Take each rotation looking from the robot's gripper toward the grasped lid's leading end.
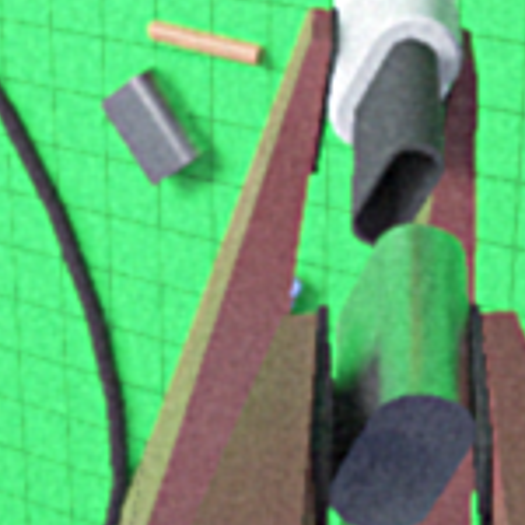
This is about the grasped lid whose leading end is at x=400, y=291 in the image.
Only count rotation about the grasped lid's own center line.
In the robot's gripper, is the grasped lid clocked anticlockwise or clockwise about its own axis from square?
clockwise
